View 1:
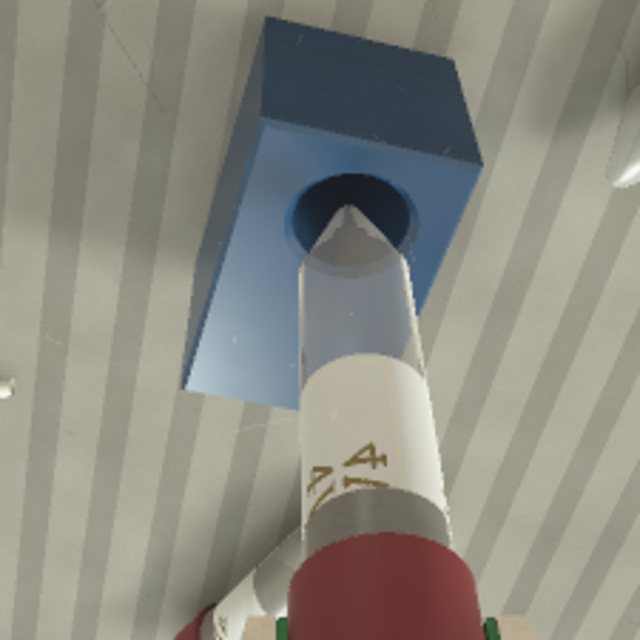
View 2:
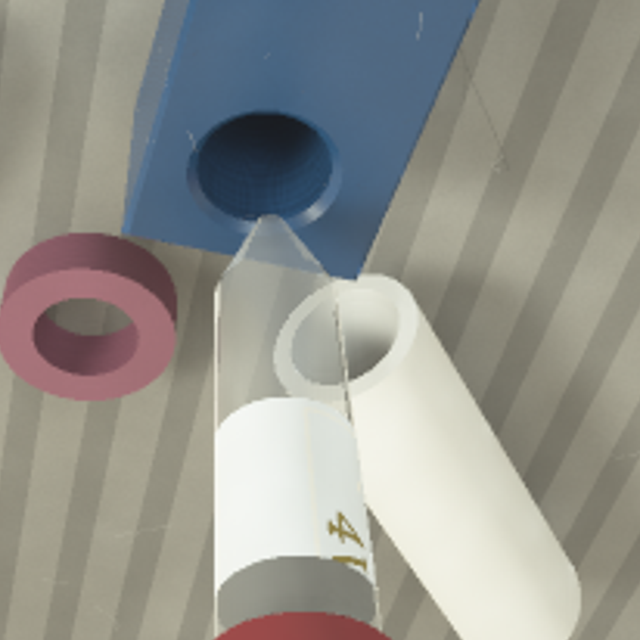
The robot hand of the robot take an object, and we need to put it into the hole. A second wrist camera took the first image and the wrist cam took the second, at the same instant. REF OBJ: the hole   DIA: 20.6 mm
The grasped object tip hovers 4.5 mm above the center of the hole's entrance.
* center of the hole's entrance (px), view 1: (351, 226)
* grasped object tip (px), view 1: (348, 216)
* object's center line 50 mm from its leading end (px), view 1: (371, 474)
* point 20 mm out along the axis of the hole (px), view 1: (358, 311)
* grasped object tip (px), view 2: (270, 225)
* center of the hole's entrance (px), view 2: (264, 174)
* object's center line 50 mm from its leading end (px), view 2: (291, 530)
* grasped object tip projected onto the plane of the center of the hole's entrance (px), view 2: (269, 206)
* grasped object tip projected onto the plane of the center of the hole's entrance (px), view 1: (347, 199)
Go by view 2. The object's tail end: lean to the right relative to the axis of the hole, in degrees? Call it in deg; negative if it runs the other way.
0
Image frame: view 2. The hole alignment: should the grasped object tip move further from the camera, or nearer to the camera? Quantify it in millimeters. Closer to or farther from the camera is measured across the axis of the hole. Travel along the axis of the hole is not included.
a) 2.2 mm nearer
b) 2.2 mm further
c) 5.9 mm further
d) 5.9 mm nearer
d
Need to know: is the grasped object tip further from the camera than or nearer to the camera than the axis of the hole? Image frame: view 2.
further
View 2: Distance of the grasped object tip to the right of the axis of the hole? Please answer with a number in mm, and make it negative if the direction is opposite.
0.4
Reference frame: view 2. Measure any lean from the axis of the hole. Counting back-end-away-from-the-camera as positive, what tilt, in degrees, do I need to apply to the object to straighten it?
-2 degrees
